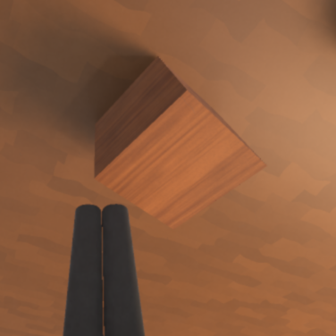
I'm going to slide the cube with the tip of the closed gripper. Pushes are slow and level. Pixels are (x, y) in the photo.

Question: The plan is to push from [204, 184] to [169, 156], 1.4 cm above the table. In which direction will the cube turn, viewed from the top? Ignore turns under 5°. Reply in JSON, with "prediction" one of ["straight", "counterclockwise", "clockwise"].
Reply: {"prediction": "clockwise"}

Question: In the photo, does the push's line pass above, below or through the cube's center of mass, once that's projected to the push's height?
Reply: Below it

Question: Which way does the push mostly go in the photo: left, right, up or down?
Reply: left
